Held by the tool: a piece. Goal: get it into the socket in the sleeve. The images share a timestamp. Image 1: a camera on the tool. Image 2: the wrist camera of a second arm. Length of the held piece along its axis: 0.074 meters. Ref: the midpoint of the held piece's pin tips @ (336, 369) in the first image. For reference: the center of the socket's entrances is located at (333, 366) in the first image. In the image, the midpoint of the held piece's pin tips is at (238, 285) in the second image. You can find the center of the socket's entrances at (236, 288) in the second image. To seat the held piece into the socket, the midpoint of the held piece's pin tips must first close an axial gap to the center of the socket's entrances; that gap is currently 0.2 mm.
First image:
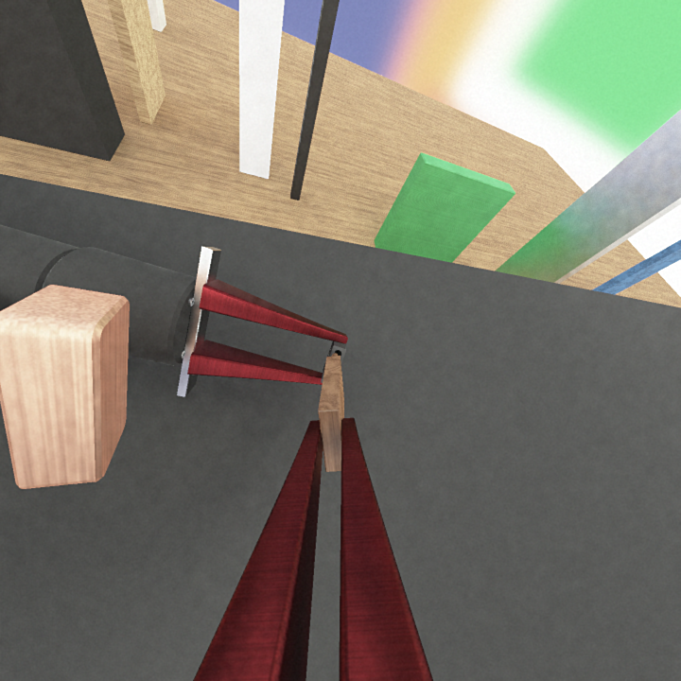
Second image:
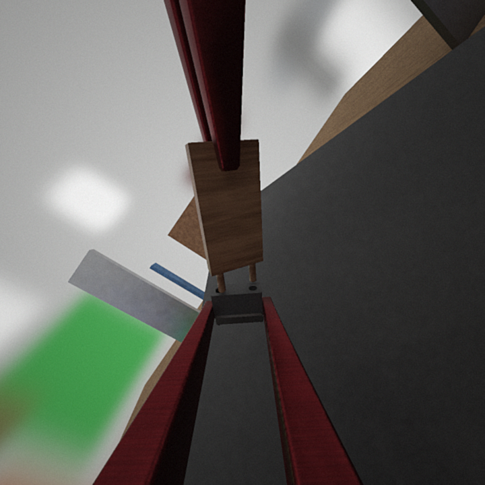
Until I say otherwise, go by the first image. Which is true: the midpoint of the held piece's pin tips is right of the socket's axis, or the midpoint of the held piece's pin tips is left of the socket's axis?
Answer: right

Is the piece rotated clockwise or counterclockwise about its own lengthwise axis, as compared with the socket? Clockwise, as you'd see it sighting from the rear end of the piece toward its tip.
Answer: counterclockwise

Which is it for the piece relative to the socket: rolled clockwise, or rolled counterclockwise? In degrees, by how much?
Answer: 23° counterclockwise

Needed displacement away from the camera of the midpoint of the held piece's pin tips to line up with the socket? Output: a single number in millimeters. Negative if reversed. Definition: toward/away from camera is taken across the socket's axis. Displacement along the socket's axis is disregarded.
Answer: -2

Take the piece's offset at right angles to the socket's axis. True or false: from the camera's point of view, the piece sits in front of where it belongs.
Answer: False

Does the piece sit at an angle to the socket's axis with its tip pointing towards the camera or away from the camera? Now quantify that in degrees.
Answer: 0°

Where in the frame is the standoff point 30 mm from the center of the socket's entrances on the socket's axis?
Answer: (331, 386)

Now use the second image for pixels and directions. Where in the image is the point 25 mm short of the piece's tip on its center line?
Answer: (234, 247)

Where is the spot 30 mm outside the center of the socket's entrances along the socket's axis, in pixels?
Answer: (230, 241)

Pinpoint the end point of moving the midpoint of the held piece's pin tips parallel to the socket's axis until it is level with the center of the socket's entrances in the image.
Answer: (238, 286)

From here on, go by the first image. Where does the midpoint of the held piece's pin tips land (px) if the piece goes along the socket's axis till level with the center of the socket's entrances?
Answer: (336, 368)
